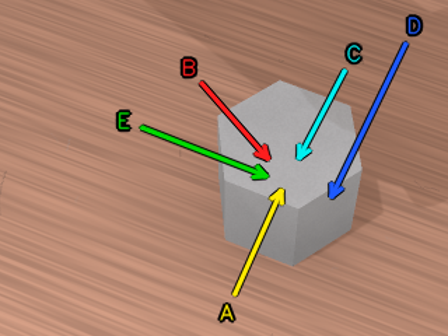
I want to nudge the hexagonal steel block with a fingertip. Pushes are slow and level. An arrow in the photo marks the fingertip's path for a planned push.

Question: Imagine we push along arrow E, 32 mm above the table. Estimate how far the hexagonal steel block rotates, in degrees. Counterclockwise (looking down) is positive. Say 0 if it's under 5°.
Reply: 29
